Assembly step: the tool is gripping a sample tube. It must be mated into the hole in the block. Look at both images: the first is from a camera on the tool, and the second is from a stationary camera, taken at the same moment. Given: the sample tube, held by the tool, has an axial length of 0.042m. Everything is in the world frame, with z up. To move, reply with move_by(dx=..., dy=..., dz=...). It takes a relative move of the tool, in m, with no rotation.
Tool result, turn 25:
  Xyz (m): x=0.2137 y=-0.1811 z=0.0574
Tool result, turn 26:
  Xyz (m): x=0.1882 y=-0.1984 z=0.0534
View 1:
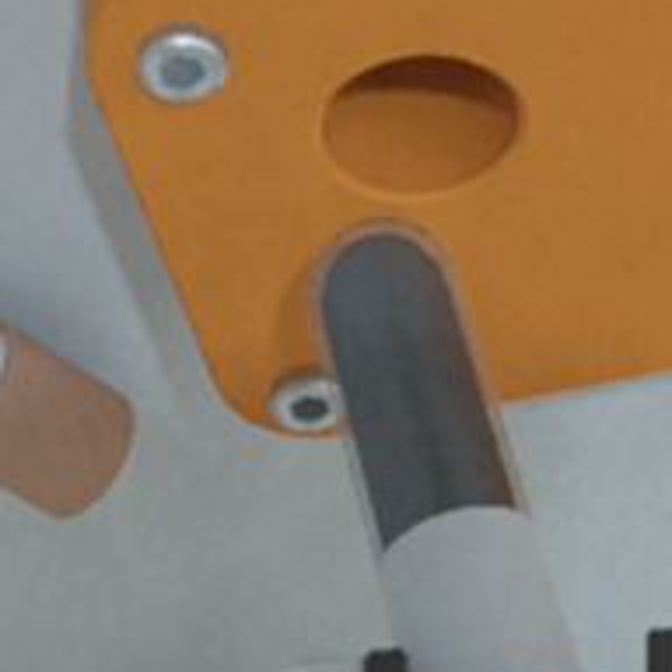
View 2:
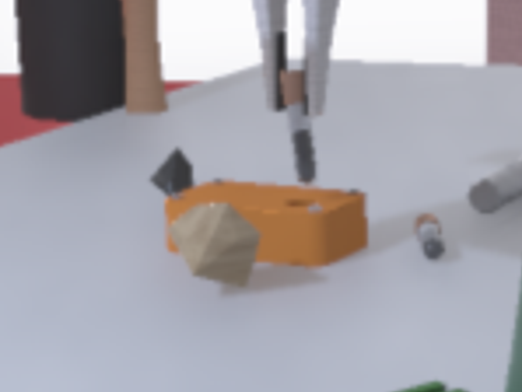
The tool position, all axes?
x=0.1882 y=-0.1984 z=0.0534
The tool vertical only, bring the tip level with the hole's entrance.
move_by(dx=0.0000, dy=0.0000, dz=-0.0072)
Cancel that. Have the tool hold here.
move_by(dx=0.0000, dy=0.0000, dz=0.0000)
